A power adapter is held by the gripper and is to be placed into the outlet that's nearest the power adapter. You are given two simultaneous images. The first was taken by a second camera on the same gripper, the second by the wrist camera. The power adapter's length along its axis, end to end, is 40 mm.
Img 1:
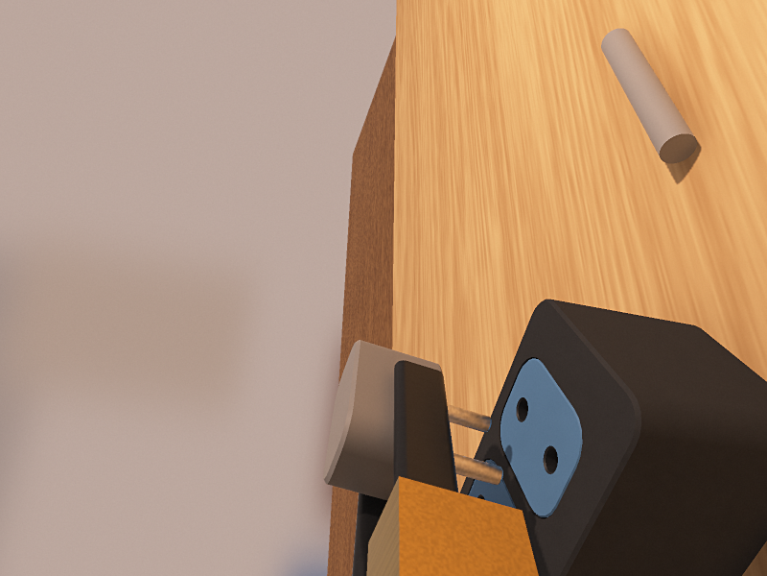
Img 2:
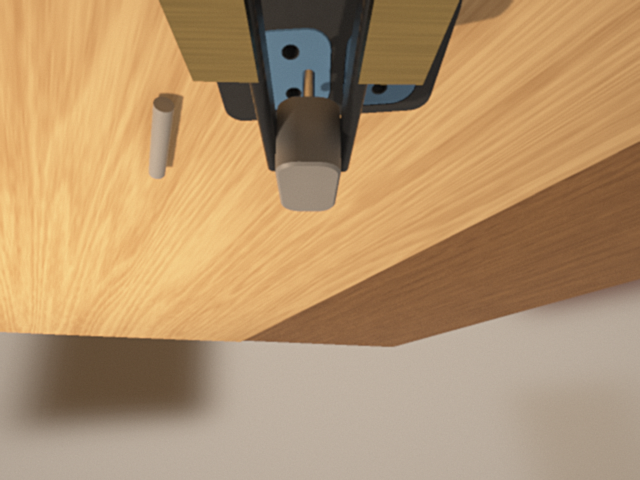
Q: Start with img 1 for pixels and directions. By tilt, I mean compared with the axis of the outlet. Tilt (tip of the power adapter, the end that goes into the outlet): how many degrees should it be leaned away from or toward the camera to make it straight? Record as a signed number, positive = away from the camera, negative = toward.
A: 4.9°
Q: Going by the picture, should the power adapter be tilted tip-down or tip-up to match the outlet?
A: tip-up
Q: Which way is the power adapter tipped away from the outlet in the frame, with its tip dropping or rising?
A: dropping
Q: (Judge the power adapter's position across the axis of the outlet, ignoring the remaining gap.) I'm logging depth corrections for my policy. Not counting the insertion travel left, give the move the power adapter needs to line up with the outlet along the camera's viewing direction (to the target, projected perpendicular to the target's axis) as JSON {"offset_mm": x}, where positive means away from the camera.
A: {"offset_mm": -2.7}
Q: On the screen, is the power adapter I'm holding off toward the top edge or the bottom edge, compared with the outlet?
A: bottom
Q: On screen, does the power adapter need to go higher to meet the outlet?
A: Yes
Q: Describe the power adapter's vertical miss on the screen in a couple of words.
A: Too far down
